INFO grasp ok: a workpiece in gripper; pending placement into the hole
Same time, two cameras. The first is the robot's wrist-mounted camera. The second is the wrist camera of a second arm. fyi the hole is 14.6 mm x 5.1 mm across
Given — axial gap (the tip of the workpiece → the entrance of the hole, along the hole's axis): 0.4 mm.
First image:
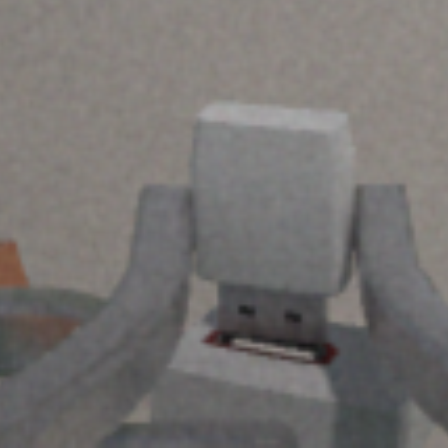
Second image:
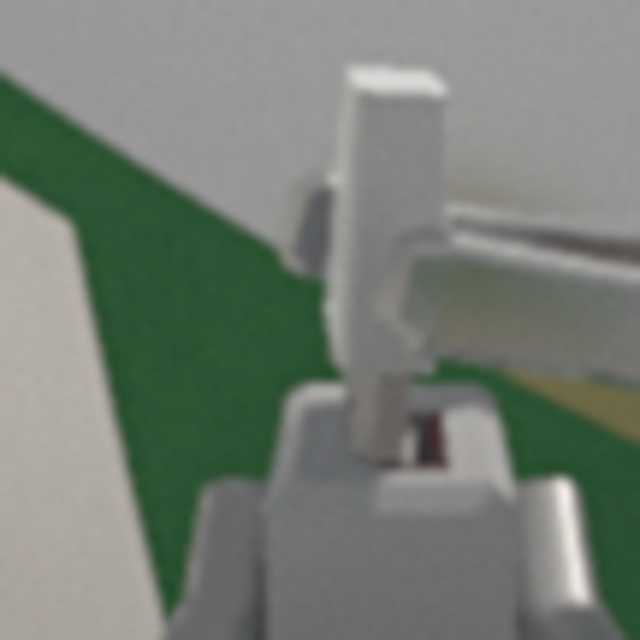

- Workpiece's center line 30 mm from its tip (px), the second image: (393, 110)

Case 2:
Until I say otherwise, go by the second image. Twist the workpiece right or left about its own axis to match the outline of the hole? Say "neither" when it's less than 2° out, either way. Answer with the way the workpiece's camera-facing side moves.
Left
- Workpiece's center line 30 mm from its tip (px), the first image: (272, 135)
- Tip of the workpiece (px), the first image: (275, 332)
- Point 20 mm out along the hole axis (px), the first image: (275, 212)
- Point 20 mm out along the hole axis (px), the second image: (403, 225)
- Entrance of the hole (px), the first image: (273, 343)

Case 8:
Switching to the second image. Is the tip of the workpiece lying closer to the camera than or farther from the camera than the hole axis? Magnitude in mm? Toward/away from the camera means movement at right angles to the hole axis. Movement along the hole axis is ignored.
Closer, 0.8 mm
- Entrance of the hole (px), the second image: (403, 439)

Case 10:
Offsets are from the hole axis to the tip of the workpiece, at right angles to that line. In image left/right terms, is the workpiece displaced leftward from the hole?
Yes
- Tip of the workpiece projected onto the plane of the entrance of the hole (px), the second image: (371, 442)
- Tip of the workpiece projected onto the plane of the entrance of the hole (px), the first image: (275, 334)
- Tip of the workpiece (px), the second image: (371, 438)

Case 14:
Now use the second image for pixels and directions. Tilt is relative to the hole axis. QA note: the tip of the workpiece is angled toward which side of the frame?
Left

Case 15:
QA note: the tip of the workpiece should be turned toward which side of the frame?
Right

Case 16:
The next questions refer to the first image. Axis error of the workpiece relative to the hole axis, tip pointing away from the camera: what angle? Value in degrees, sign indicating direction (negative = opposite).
3

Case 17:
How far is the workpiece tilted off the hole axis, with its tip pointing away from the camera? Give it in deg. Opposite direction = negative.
3

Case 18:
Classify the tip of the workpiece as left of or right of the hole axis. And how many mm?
Right, 0.2 mm
